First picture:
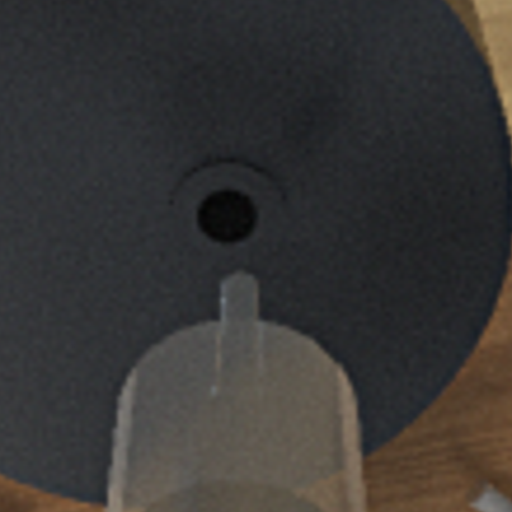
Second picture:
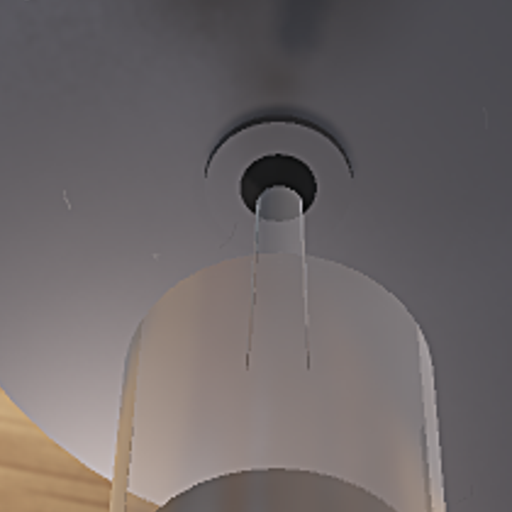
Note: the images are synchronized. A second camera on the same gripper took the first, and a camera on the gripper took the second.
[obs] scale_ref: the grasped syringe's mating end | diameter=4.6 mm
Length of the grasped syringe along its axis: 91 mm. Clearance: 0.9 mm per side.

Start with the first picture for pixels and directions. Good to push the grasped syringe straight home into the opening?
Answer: Not yet. Shift the grasped syringe 1.6 mm left and 3.3 mm closer to the camera. Then slide it straight in.
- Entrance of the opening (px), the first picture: (227, 216)
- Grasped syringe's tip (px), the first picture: (240, 287)
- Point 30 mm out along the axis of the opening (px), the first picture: (222, 368)
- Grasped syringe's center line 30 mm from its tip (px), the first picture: (236, 456)
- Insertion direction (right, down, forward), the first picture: [0.02, -0.63, 0.78]
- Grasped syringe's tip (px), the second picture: (279, 206)
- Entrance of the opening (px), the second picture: (278, 188)
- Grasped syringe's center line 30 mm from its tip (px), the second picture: (277, 431)
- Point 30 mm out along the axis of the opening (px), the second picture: (275, 397)
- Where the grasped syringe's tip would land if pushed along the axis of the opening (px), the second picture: (280, 149)
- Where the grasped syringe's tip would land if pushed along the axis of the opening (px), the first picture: (241, 245)
